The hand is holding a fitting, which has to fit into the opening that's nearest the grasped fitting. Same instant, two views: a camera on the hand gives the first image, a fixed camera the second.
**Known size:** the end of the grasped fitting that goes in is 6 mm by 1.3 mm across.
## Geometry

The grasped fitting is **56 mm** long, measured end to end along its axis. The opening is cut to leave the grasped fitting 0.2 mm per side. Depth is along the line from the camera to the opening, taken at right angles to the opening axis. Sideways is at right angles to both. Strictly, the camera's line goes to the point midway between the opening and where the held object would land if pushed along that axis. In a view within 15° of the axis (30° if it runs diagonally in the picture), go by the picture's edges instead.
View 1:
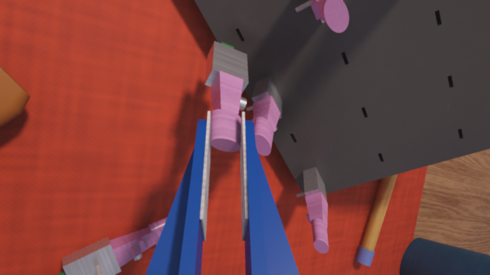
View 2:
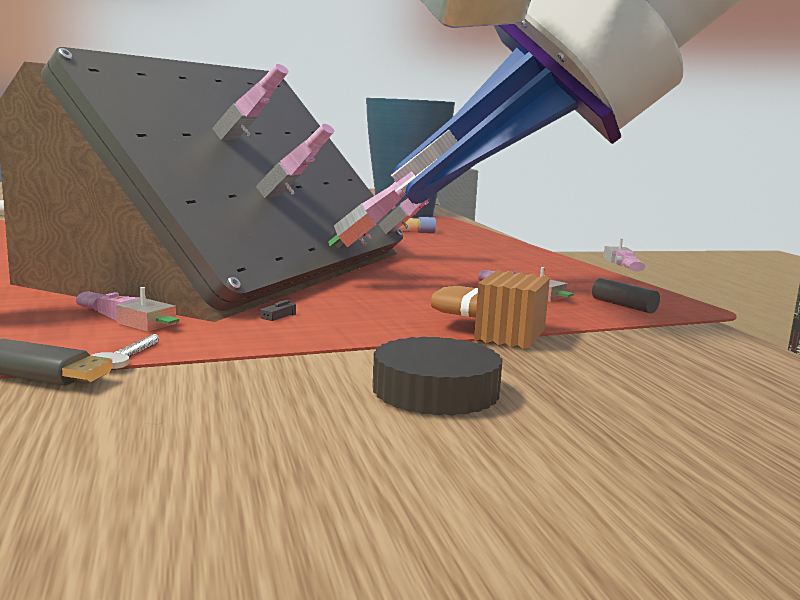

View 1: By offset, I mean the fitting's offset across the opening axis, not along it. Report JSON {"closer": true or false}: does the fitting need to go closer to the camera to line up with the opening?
{"closer": true}

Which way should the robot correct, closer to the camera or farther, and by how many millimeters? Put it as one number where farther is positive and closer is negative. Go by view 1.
-4.0 mm

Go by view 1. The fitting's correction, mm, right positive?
2.4 mm

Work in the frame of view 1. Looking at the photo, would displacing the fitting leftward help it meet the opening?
No

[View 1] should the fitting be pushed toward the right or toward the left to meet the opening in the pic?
toward the right

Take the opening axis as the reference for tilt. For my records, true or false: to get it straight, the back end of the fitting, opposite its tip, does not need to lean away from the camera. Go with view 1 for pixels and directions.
True

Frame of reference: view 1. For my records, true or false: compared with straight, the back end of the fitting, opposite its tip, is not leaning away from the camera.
False

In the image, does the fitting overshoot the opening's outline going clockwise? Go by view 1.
No.

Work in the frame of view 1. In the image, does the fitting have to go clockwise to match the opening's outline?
Yes.

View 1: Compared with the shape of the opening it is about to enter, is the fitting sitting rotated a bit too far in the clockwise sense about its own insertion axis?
No

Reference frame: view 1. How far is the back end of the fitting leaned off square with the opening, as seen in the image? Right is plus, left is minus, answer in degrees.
16°

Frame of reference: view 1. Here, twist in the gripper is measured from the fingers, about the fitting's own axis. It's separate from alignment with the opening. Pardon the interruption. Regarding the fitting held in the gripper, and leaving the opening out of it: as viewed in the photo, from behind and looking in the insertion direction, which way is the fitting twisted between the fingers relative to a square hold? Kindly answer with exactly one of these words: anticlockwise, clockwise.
clockwise

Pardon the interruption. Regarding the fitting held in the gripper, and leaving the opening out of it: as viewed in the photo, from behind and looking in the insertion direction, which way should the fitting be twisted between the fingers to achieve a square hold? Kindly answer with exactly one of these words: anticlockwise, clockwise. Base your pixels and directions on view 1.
anticlockwise
